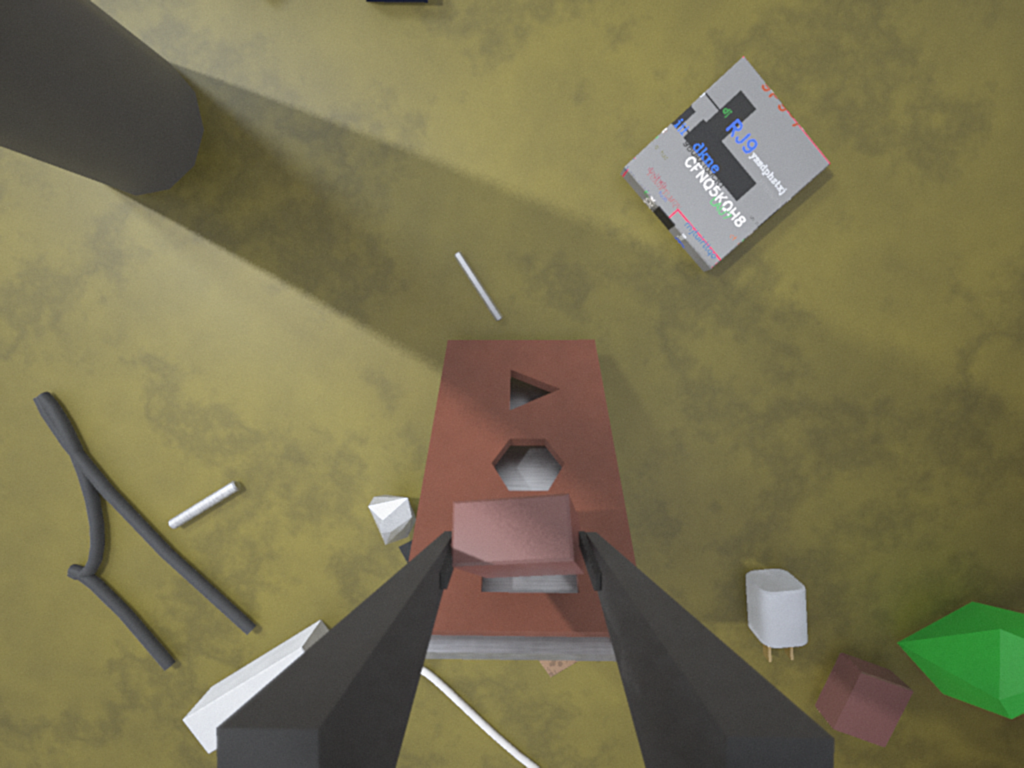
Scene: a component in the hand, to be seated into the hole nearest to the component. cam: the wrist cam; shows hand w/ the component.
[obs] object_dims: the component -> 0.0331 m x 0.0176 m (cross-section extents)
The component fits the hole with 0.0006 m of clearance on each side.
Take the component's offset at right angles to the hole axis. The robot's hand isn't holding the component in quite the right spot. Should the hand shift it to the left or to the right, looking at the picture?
It should shift it to the left.
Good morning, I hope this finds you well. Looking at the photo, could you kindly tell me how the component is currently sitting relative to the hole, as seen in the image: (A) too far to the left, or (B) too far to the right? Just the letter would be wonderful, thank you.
B
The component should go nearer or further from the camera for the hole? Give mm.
Nearer, 1.0 mm.
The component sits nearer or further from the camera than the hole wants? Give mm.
Further, 1.0 mm.
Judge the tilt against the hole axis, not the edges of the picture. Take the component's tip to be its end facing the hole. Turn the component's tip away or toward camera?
toward
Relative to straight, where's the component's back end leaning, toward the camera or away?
It's leaning toward the camera.
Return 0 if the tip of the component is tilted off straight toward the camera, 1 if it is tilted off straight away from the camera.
1
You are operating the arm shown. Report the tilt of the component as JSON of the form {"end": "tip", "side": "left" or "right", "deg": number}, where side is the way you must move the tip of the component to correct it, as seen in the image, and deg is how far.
{"end": "tip", "side": "left", "deg": 10}
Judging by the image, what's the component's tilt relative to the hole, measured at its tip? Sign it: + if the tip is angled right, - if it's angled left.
10°
